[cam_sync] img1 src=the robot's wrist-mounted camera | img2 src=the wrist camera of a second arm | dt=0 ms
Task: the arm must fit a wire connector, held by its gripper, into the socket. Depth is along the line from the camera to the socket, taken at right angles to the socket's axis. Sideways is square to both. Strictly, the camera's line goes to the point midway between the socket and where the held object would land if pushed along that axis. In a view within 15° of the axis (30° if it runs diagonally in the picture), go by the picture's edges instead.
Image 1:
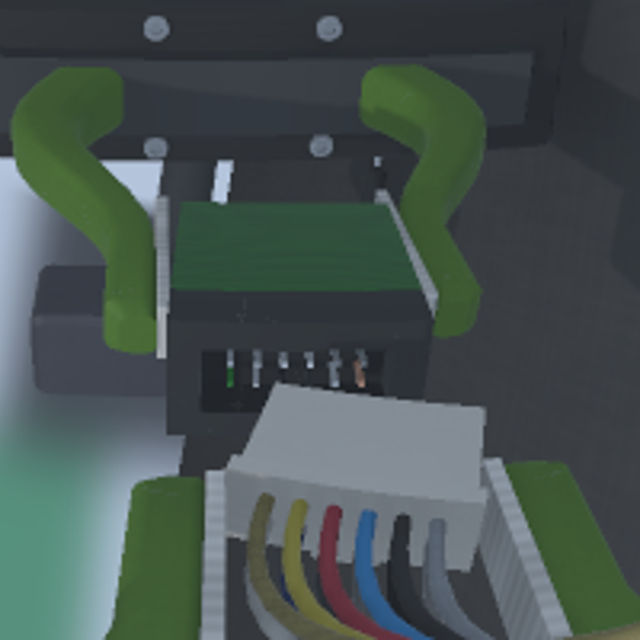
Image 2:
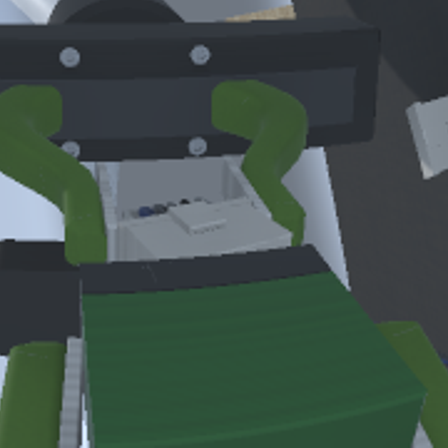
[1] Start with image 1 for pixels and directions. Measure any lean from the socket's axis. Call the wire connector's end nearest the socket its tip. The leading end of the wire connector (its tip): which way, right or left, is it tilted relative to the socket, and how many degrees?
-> Right, 16.0°

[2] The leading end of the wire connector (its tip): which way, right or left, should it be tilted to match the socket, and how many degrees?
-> Left, 16.0°

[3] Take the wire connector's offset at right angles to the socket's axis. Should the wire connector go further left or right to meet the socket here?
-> left

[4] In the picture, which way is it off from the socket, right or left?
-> right

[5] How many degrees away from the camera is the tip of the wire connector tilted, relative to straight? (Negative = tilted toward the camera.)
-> 3.9°

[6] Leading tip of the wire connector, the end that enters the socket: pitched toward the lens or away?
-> Away

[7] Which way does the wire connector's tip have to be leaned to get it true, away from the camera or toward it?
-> Toward
